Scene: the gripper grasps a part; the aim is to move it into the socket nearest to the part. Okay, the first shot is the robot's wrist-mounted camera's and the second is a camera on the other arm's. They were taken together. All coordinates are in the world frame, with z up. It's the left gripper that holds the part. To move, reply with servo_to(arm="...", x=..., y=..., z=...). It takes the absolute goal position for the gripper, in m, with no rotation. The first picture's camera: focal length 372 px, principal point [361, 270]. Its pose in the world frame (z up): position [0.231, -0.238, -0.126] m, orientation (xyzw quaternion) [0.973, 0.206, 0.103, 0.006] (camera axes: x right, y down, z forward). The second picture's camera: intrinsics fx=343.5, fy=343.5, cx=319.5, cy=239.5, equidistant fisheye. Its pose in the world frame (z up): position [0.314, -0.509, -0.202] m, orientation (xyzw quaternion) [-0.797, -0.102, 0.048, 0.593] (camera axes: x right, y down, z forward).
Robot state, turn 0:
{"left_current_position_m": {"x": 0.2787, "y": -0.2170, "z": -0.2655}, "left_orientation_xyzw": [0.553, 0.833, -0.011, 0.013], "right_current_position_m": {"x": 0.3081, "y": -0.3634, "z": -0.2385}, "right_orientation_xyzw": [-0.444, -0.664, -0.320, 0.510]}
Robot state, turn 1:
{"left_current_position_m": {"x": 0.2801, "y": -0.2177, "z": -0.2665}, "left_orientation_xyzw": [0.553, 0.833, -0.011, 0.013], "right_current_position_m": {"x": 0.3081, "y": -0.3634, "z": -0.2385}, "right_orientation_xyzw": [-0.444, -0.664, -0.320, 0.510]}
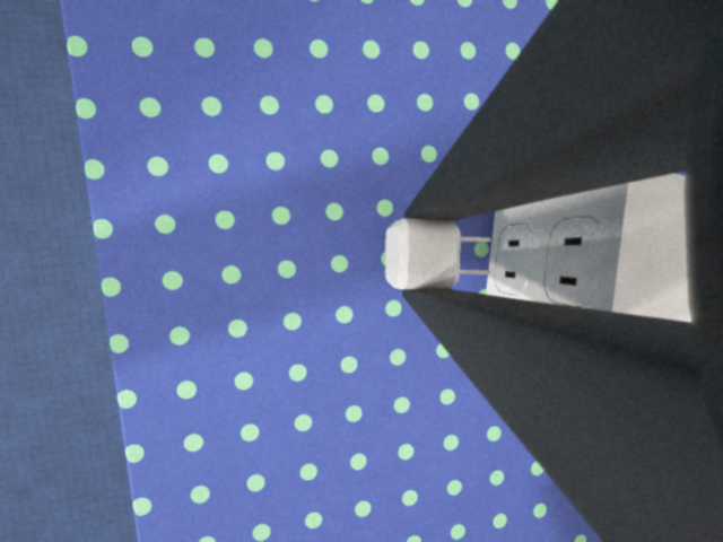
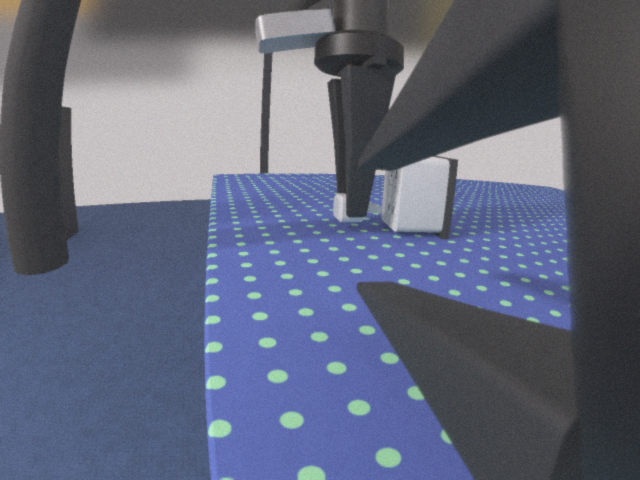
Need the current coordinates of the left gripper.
{"x": 0.2801, "y": -0.2177, "z": -0.2665}
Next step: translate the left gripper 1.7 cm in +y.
servo_to(arm="left", x=0.2801, y=-0.2007, z=-0.2665)
